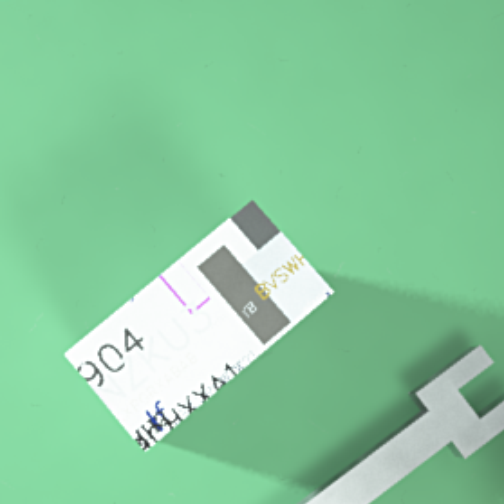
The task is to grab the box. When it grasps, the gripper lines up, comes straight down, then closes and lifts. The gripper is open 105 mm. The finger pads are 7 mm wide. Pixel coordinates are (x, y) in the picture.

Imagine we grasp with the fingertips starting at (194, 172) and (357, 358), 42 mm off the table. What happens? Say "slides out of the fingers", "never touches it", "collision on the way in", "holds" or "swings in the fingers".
holds
